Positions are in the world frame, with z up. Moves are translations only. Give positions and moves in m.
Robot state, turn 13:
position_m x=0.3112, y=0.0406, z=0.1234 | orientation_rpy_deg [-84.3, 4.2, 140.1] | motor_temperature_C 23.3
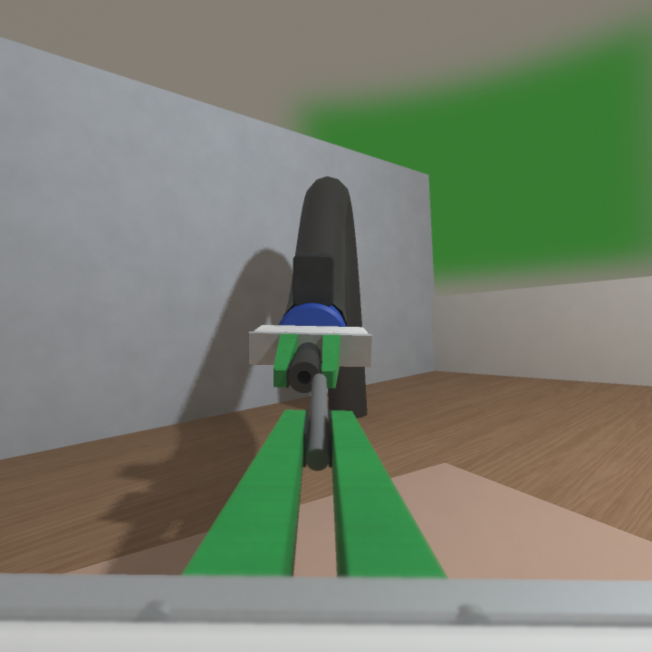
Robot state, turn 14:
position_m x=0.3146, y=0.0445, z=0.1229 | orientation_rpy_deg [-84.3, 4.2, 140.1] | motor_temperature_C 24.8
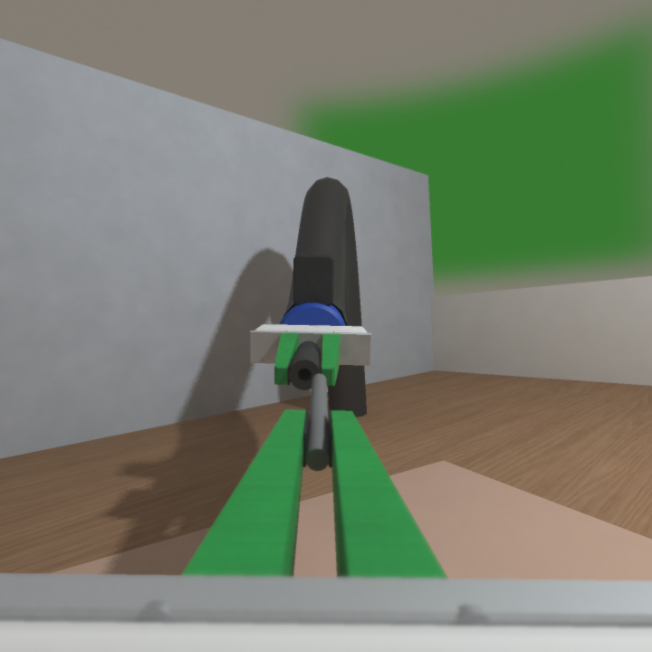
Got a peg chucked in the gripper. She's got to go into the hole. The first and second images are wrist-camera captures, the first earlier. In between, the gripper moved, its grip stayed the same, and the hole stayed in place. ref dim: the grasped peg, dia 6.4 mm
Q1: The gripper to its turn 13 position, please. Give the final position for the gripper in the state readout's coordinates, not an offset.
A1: x=0.3112, y=0.0406, z=0.1234

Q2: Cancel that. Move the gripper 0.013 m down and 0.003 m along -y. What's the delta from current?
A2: x=0.0000, y=-0.0030, z=-0.0130
